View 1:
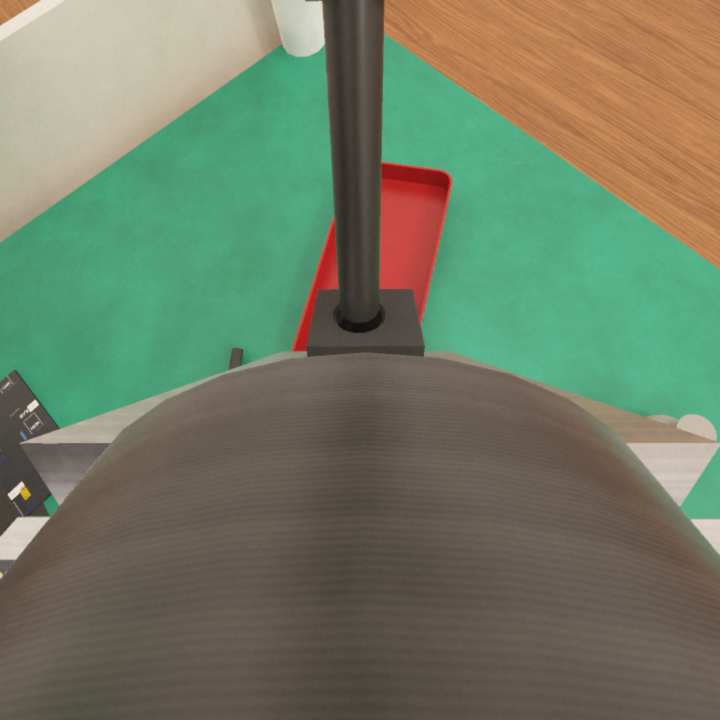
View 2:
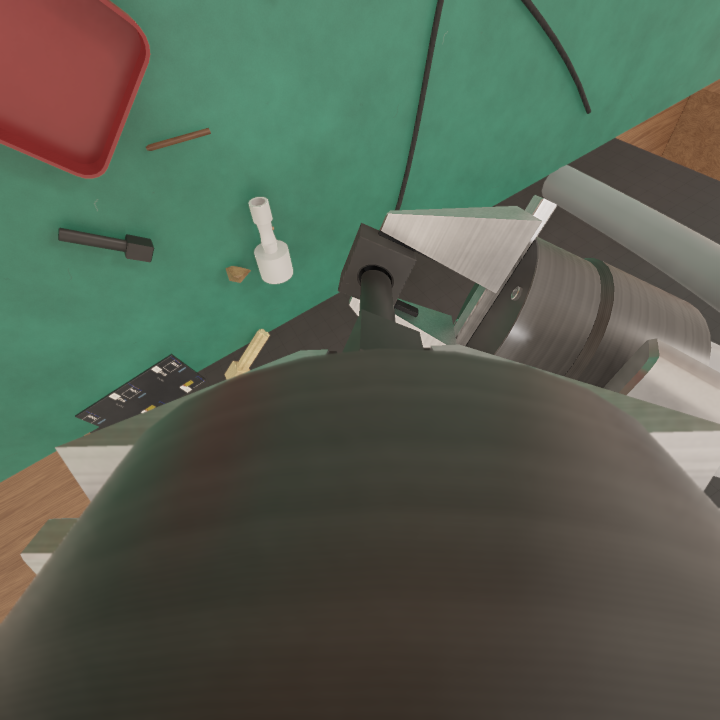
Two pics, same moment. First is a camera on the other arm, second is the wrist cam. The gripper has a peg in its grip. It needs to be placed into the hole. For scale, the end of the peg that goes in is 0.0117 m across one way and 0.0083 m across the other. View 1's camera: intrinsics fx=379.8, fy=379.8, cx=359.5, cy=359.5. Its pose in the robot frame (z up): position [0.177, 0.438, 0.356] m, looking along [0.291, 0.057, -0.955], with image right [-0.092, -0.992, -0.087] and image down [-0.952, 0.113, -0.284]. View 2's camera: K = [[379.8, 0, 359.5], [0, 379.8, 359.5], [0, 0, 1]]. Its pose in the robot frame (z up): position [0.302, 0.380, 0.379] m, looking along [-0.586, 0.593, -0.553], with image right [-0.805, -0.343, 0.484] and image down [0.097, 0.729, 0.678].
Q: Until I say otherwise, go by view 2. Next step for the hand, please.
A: It's lined up and straight, so slide it straight in.
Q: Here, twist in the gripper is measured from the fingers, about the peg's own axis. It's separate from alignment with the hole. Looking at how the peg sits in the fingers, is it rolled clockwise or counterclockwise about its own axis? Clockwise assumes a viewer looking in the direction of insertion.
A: clockwise
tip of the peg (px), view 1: x=359, y=310
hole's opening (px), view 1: x=359, y=313
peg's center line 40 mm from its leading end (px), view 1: x=354, y=74
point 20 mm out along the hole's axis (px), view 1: x=357, y=219
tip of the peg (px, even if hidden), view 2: x=376, y=280
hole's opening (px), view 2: x=375, y=279
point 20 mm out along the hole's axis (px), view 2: x=376, y=300
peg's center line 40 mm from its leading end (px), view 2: x=377, y=329
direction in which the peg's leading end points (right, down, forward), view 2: [0.02, -0.53, 0.85]
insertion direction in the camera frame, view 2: [0.02, -0.53, 0.85]
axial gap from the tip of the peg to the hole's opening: 1 mm
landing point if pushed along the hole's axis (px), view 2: x=376, y=279
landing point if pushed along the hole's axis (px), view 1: x=359, y=314
